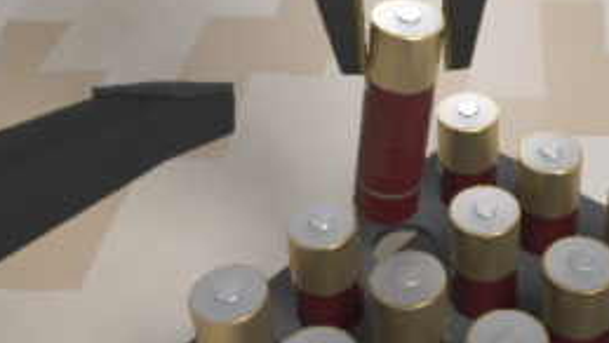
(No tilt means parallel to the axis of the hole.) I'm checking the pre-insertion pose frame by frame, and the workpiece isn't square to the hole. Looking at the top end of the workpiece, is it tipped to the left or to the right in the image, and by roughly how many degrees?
To the right, about 8°

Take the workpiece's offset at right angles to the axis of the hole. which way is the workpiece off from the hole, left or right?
left

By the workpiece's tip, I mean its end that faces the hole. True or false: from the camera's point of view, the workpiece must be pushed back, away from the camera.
True
